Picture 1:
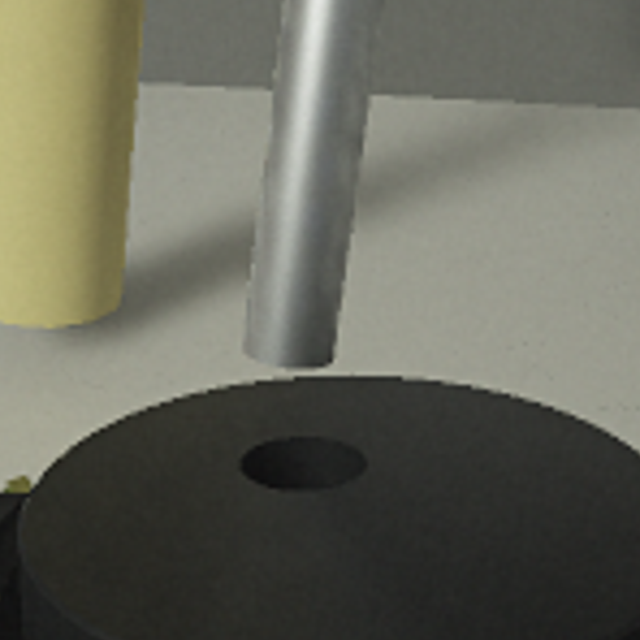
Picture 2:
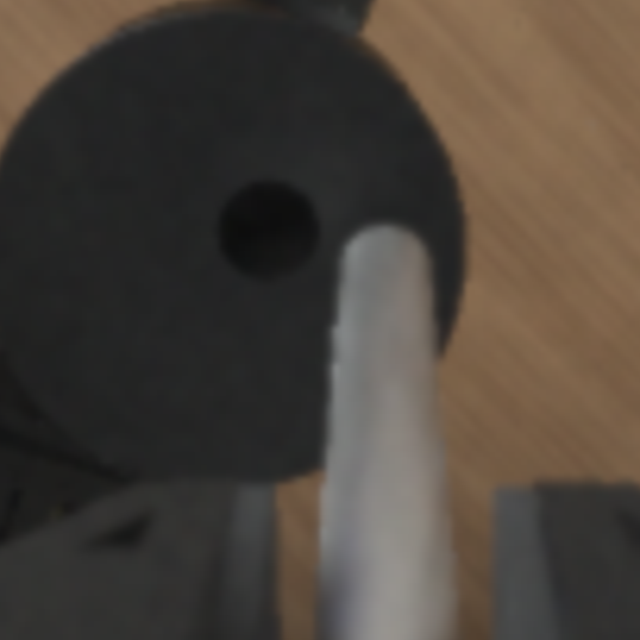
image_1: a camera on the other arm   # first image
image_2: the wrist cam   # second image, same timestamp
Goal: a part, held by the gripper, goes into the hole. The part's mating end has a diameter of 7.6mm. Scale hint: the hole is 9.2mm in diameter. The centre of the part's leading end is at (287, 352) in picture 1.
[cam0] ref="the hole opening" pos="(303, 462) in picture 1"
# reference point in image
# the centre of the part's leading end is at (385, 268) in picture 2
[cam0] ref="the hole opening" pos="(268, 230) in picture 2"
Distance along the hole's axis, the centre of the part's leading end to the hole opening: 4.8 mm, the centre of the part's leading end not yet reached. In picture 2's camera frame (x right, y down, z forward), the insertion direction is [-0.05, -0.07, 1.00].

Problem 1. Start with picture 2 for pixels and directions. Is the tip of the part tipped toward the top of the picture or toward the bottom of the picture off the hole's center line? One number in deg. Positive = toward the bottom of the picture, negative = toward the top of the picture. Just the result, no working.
-7

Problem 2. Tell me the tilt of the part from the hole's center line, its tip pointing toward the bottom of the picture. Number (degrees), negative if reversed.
-7

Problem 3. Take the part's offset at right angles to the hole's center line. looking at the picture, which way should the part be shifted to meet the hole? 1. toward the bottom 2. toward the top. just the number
2

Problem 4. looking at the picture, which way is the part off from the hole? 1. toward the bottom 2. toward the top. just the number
1

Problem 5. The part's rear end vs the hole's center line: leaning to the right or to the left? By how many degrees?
left, 4°
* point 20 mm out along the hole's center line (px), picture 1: (299, 185)
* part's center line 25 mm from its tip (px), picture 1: (328, 45)
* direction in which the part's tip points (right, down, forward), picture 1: [-0.13, 0.98, 0.15]
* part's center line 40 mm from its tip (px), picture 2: (386, 538)
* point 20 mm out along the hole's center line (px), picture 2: (264, 295)
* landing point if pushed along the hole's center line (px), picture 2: (382, 254)
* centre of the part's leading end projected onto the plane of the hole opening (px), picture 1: (288, 409)
